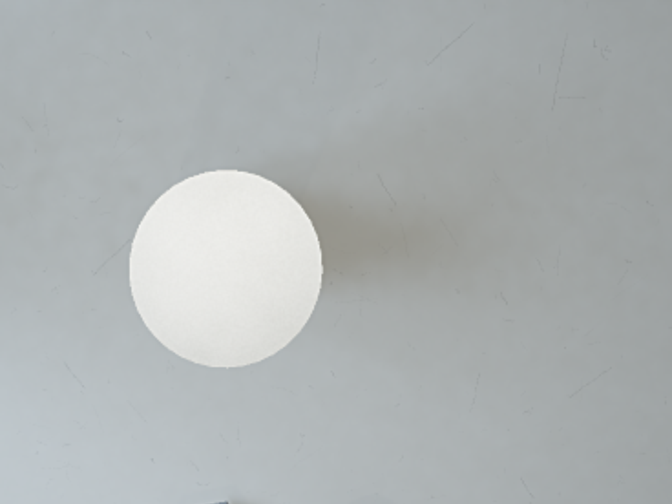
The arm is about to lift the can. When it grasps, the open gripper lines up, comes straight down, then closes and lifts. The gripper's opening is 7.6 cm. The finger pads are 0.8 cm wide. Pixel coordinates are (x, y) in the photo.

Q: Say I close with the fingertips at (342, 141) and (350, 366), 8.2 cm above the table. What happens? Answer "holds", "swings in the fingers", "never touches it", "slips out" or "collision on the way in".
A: never touches it
